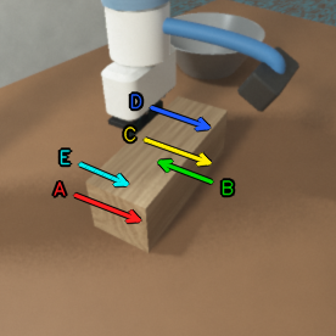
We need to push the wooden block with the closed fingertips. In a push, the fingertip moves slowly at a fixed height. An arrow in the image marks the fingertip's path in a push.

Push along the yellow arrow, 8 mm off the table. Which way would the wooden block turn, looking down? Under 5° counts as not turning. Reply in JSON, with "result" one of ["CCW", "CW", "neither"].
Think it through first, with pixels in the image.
The push goes from [145, 139] to [208, 162].
In the image, it goes mostly right.
The center of mass is at [165, 164]. Projected to the push's height, it's at [165, 179].
The push's line passes above the center of mass.
Pushing right, above the center of mass, turns it clockwise.
Answer: {"result": "CW"}
